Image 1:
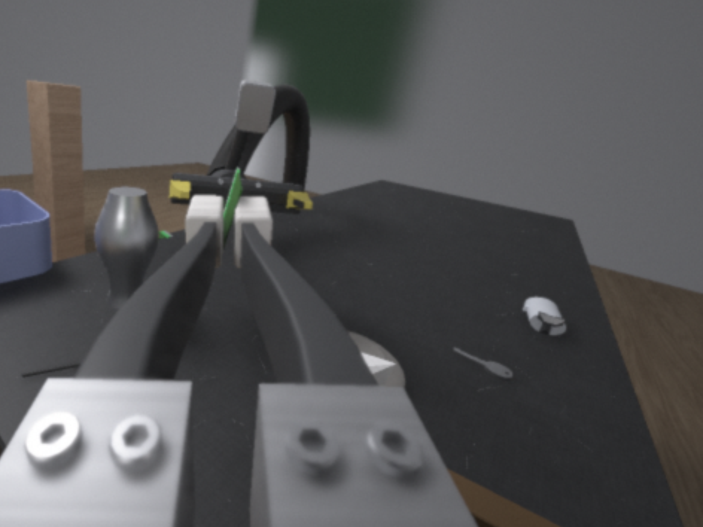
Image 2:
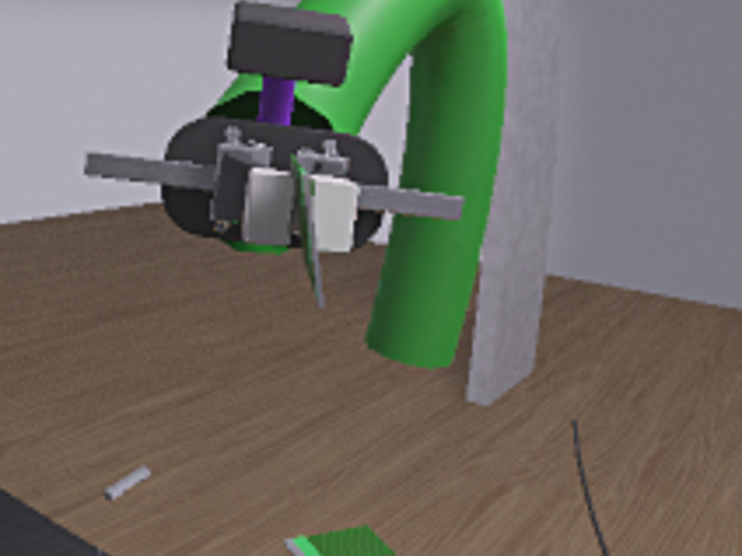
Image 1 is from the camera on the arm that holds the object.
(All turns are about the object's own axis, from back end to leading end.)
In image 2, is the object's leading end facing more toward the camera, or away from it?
toward
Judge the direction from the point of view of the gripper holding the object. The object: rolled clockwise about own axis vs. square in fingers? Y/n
yes
